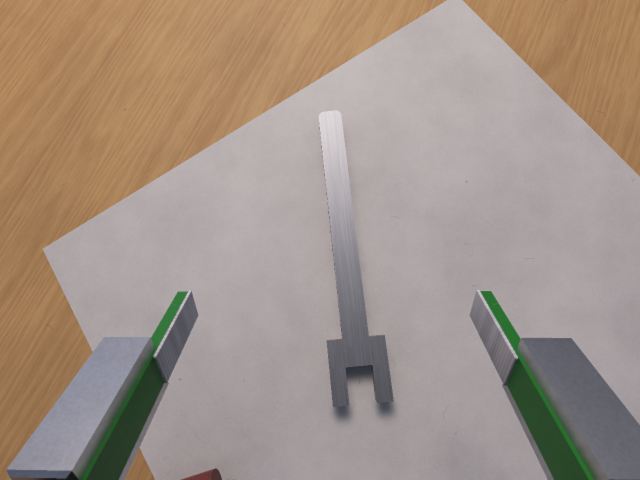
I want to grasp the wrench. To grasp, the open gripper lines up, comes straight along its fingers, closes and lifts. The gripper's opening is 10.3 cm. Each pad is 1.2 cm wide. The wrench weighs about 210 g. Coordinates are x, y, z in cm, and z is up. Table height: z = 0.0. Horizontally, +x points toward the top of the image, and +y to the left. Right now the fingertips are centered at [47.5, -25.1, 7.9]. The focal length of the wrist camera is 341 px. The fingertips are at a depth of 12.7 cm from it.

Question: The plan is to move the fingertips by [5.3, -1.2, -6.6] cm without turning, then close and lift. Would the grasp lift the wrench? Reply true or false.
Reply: false

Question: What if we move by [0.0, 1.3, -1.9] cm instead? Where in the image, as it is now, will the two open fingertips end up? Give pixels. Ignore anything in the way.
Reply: [182, 305] and [422, 305]

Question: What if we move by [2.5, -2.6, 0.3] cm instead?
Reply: [265, 235] and [539, 233]

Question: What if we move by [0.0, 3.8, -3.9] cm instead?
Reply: [150, 307] and [360, 307]

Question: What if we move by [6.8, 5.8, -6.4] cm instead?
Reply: [151, 195] and [319, 193]
